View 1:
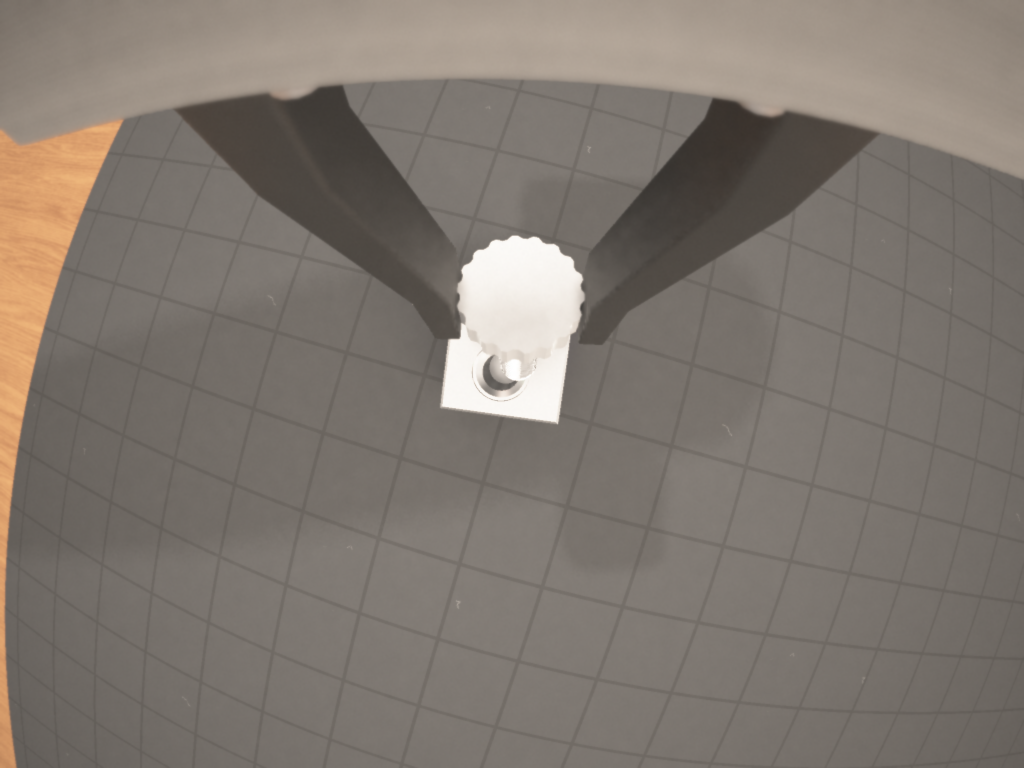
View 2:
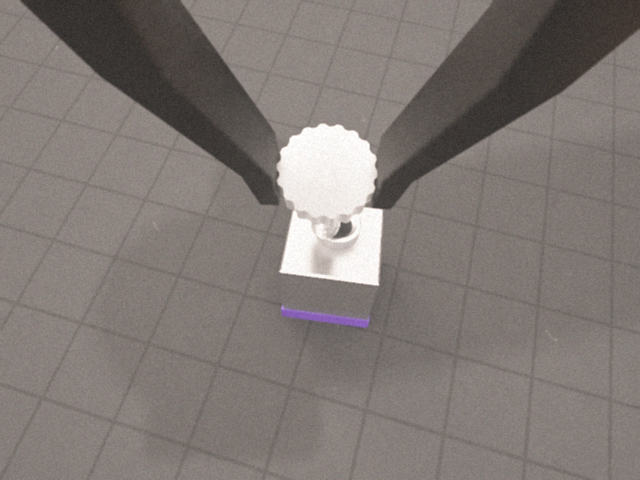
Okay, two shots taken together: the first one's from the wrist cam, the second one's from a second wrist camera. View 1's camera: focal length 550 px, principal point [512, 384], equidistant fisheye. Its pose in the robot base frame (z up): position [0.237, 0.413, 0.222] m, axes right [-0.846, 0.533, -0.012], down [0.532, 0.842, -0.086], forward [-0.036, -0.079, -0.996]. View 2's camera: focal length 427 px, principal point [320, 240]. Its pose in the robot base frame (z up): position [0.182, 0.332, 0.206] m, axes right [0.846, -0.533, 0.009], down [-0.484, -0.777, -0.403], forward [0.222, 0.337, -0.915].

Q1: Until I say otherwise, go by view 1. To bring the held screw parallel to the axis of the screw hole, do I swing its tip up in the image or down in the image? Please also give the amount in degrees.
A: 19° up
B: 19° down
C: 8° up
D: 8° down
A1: A
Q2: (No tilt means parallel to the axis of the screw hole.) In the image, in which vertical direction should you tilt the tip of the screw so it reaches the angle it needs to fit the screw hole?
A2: Up
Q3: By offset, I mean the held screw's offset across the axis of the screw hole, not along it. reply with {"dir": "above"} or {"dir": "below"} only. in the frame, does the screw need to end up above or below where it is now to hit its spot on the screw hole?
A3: {"dir": "below"}
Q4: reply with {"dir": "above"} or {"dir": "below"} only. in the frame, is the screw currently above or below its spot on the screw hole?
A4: {"dir": "above"}
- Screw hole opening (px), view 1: [500, 372]
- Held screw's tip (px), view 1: [518, 363]
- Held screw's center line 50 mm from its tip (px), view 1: [520, 301]
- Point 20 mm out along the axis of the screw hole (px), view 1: [497, 376]
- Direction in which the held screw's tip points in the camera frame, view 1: [0.00, 0.25, 0.97]
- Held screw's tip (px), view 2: [325, 225]
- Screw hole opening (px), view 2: [338, 222]
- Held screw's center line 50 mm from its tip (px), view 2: [326, 178]
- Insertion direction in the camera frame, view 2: [-0.03, 0.55, 0.84]
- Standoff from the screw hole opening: 1.9 mm
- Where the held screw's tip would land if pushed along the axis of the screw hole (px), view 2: [324, 228]
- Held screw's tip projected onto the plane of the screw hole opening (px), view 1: [518, 362]
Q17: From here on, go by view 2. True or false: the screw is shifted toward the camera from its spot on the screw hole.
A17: True
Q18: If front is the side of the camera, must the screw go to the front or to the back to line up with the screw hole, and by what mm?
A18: To the back, 3.5 mm.
